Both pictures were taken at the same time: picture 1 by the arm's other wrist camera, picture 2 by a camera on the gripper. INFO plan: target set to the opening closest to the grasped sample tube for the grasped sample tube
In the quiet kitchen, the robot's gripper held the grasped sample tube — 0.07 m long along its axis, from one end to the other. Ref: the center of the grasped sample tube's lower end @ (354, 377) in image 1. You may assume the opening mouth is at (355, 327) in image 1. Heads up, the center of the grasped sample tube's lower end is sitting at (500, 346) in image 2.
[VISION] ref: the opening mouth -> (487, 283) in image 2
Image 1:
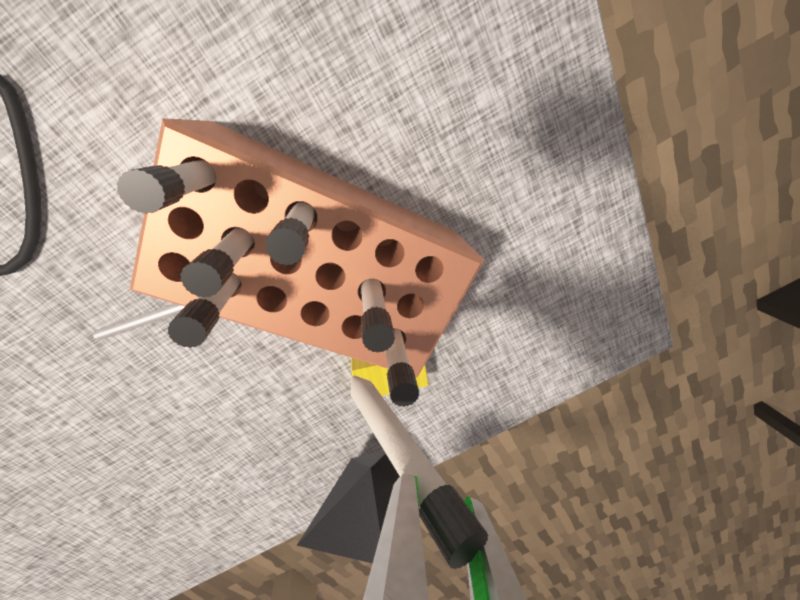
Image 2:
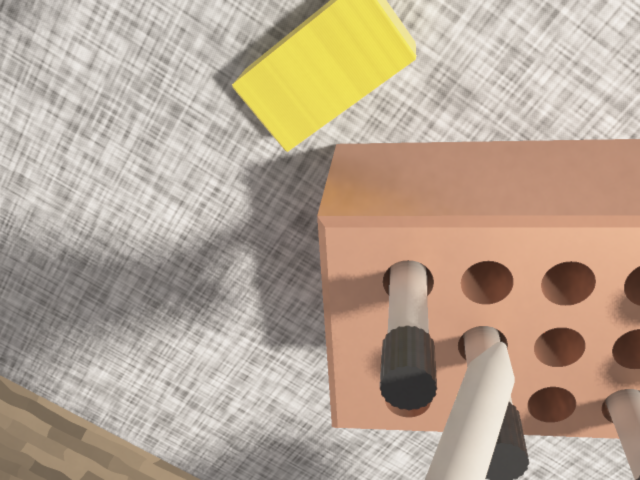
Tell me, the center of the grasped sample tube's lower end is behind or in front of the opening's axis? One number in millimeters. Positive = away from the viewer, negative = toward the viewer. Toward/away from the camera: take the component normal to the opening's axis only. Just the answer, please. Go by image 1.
5
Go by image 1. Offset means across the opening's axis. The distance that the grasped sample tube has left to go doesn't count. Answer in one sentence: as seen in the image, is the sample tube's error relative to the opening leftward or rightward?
Its error is leftward.
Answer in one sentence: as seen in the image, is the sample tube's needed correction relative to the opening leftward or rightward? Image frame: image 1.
Its needed correction is rightward.
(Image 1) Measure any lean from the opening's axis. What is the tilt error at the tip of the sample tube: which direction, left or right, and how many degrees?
Left, 21°
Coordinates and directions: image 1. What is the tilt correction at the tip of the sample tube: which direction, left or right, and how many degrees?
Right, 21°
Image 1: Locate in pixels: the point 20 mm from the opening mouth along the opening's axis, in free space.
(356, 352)
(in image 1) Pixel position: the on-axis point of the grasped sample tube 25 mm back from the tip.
(382, 421)
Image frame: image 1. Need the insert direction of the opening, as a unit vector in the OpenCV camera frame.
[-0.13, -0.43, 0.89]
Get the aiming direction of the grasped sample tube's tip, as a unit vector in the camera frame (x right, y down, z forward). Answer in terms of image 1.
[-0.48, -0.39, 0.79]
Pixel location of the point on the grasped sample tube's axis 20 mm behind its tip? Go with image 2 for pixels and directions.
(474, 423)
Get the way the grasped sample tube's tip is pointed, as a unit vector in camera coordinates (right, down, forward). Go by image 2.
[0.42, -0.57, 0.70]
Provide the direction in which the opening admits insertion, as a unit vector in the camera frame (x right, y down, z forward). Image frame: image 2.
[0.11, -0.48, 0.87]
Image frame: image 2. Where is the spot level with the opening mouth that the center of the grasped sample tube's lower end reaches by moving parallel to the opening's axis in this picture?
(485, 266)
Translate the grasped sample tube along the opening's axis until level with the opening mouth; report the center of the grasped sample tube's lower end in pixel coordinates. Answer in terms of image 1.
(353, 336)
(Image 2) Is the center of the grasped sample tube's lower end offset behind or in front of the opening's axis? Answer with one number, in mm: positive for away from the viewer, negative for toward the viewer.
-5
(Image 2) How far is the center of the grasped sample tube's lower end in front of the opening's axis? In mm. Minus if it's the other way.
5
